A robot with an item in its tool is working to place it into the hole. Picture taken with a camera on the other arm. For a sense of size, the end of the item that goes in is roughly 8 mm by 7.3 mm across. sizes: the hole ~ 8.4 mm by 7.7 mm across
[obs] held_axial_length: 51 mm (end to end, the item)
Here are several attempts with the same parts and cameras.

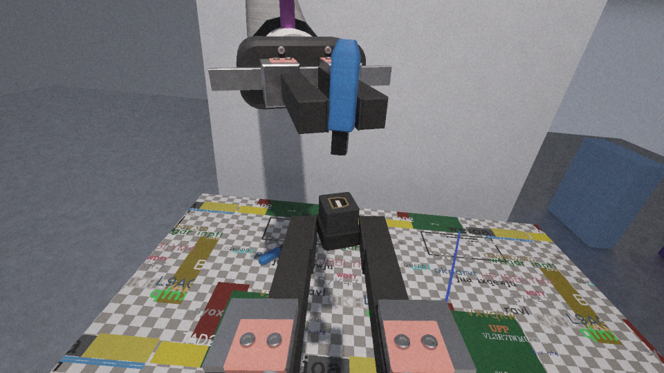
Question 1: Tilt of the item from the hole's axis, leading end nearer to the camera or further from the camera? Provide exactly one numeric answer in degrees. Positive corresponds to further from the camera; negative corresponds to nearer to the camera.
-9
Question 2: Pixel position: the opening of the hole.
[338, 202]
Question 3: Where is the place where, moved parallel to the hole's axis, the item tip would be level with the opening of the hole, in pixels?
[337, 200]
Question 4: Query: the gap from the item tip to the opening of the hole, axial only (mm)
27.9 mm

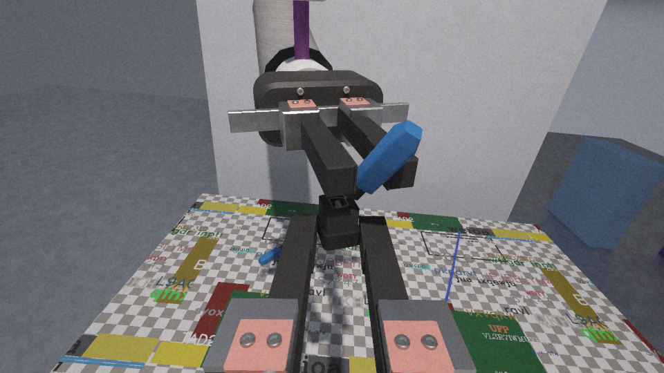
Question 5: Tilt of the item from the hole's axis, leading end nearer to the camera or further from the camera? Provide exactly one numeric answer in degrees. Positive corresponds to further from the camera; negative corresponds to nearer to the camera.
24
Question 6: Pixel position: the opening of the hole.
[338, 202]
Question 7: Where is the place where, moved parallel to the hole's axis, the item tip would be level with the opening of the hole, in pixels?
[351, 205]
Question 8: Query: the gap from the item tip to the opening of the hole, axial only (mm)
7.8 mm
